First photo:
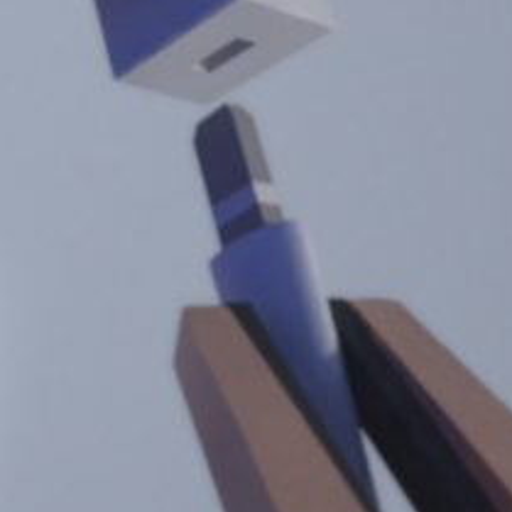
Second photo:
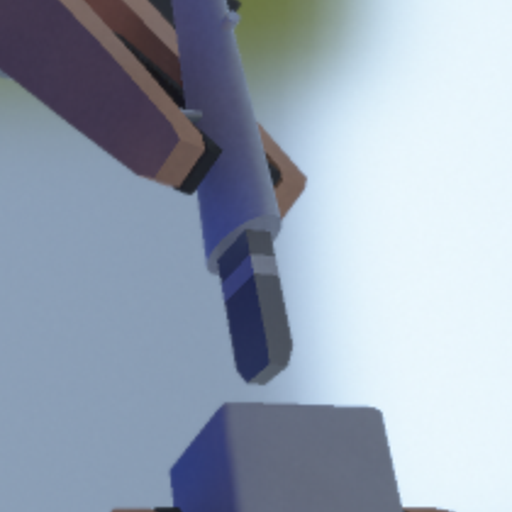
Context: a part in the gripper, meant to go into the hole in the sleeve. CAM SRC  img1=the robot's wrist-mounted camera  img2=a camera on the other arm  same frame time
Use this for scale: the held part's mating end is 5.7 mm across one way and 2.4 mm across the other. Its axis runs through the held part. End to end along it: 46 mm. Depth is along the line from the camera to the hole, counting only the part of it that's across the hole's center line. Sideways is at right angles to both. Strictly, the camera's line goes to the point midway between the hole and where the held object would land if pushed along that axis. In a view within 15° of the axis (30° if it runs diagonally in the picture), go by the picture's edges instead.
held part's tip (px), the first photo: [217, 114]
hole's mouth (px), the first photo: [222, 56]
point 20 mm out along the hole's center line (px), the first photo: [285, 256]
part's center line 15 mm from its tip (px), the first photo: [261, 266]
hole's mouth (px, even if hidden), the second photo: [268, 439]
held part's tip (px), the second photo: [267, 374]
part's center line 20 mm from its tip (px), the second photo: [231, 182]
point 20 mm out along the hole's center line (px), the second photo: [236, 240]
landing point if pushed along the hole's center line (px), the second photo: [276, 429]
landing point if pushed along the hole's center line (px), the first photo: [203, 67]
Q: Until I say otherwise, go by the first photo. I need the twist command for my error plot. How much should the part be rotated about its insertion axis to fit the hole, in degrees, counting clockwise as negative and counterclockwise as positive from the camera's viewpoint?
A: -8.2°
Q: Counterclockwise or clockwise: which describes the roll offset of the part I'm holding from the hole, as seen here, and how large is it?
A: Counterclockwise, 8.2°.
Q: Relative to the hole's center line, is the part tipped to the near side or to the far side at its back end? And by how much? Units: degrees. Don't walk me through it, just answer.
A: 0.9° to the near side
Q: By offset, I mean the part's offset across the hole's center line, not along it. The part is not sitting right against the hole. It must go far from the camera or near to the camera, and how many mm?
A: Near to the camera, by 1.2 mm.
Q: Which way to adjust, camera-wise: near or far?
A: Near.
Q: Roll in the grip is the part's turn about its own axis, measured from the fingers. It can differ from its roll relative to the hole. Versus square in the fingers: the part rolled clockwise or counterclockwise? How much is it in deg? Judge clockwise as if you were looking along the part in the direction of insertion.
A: 21.3° clockwise
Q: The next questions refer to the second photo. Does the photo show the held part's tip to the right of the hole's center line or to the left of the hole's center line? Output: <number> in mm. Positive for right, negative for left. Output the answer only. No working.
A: 0.8
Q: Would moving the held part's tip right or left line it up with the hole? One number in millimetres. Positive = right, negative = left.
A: -0.8
